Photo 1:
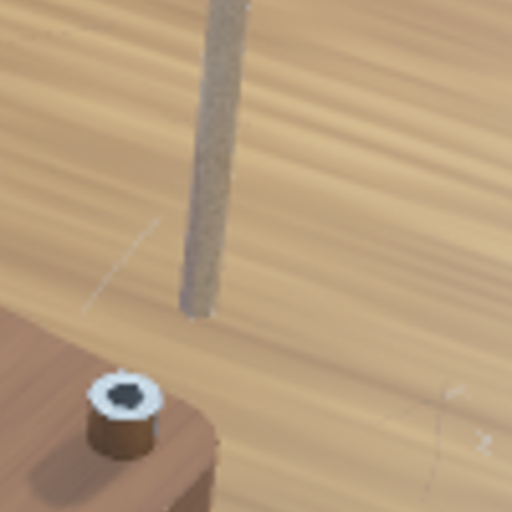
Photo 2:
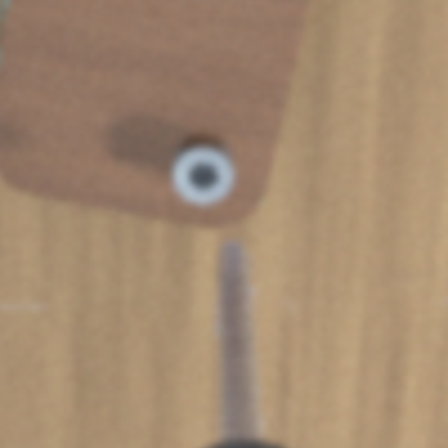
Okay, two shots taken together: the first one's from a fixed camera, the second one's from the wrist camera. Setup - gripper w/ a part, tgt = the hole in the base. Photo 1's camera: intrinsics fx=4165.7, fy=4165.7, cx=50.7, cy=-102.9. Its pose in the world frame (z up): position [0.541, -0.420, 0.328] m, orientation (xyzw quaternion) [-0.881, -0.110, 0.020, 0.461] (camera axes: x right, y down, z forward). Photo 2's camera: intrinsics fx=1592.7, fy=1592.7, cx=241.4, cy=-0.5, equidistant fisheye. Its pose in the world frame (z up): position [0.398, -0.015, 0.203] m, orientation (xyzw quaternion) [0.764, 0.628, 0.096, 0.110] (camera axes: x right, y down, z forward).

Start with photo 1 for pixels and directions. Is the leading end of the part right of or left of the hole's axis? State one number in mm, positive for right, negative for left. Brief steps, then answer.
Tip at (197, 309), hole at (125, 396)
Gap along the axis ≈ 13.5 mm
Pushed straight in, it lands at (188, 391)
Its miss has a component of 62.1 px right
Scale that way ≈ 8.08 px/mm
Offset = 62.1 / 8.08 = 7.7 mm
=> 7.7

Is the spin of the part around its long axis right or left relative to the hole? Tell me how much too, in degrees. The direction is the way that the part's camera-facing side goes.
Hard to tell from this view: probably between 4° left and 30° right. A closer look or another angle would help.

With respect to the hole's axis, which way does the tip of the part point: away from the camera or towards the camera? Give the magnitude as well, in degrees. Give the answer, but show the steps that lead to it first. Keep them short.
If it were straight, the part would be seen about 49° from end-on
It's seen about 51° from end-on
Its tail end leans 51 - 49 = 2° away from the camera, so its tip points towards the camera
=> towards, 2°

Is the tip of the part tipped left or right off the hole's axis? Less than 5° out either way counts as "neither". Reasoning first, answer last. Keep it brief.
Tip at (197, 309)
30 mm back along its center line: (218, 113)
If it were straight, that would be at (219, 116)
The difference has a component of 2.0 px left
At about 8.48 px/mm, that's 2.0 / 8.48 = 0.2 mm
Its tail end leans asin(0.2 / 30) = 0° that way
=> neither
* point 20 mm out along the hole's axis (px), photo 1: (138, 272)
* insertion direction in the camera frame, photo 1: [-0.07, 0.82, 0.57]
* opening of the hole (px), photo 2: (203, 176)
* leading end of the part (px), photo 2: (233, 254)
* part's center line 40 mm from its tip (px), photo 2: (239, 393)
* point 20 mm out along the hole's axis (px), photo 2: (201, 232)
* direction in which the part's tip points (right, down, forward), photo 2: [-0.02, -0.28, 0.96]
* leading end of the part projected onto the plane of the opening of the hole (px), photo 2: (232, 216)

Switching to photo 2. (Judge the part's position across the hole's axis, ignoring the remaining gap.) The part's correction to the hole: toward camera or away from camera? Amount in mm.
Toward camera, 6.6 mm.

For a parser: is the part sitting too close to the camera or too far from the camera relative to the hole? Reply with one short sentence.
It is too far from the camera.

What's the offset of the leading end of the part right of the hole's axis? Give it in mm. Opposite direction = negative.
4.6

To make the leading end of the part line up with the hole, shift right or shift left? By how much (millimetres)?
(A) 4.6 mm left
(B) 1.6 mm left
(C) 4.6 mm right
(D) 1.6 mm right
A
